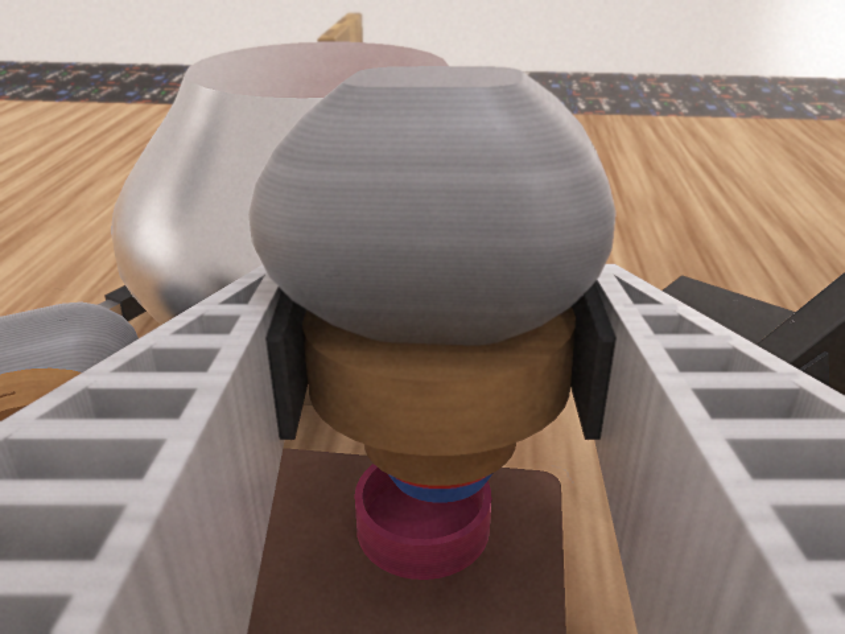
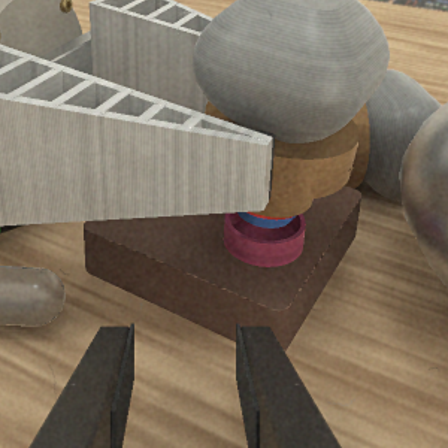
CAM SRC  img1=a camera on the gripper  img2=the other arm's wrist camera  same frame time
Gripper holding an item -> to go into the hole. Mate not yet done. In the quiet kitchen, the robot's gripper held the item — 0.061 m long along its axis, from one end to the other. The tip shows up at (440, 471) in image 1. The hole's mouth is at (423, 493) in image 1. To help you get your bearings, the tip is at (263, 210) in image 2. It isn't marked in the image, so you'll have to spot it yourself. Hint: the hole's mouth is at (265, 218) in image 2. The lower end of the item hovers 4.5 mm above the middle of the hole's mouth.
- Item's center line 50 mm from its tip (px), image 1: (436, 160)
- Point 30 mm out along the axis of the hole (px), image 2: (273, 121)
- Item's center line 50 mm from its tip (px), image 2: (297, 37)
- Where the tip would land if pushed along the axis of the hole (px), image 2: (262, 224)
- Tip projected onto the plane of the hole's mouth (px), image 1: (440, 492)

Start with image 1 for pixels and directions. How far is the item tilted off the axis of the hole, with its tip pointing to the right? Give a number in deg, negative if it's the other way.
1

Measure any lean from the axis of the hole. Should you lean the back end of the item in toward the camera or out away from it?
toward

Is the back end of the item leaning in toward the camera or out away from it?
away

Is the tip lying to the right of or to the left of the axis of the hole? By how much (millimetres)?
Right, 3 mm

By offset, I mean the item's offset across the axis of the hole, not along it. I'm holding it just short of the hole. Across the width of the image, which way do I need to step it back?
To the left.
